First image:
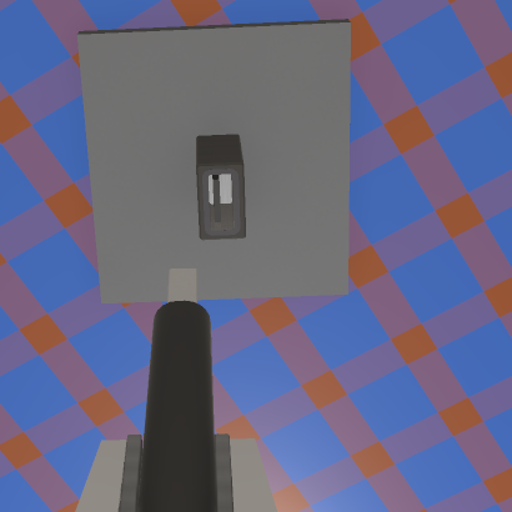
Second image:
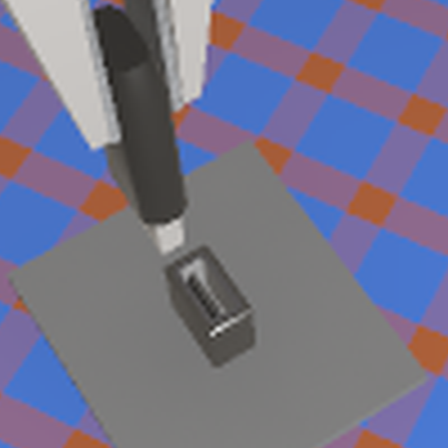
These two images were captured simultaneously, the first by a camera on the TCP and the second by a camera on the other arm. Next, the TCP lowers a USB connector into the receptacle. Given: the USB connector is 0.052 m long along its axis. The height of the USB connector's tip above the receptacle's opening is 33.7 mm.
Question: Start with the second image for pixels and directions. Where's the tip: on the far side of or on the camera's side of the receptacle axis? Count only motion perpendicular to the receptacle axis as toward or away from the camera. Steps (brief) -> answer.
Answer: The second image: tip at (156, 222), receptacle at (207, 288)
The first image: tip at (183, 300), receptacle at (221, 202)
Let g be the gap along the axis, d the offset away from the second image's camera, and s the offset to the right in the second image
s ≈ -6.6 mm
In the second image it looks 12.4 mm out along the axis: 0.45 g + 0.89 d + 0.02 s = 12.4
In the first image it looks 15.3 mm out along the axis: 0.45 g - 0.83 d + 0.34 s = 15.3
Solving: g = 33.6 mm, d = -2.9 mm
Final answer: camera's side

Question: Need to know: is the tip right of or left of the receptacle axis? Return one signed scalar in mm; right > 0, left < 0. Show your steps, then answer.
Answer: Tip at (156, 222), receptacle at (207, 288)
Gap along the axis ≈ 33.7 mm
Pushed straight in, it lands at (175, 309)
Its miss has a component of 35.2 px left
Scale that way ≈ 5.34 px/mm
Offset = 35.2 / 5.34 = 6.6 mm
Final answer: -6.6
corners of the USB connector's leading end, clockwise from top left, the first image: (169, 267), (196, 267), (198, 331), (171, 331)
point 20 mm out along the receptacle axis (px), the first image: (225, 252)
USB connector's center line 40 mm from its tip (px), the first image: (179, 496)
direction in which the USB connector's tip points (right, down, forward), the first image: [0.01, -0.28, 0.96]
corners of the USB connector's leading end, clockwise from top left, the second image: (127, 202), (151, 190), (185, 242), (162, 255)
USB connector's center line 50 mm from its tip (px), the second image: (117, 46)
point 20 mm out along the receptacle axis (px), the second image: (198, 237)
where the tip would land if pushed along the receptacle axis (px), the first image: (186, 206)
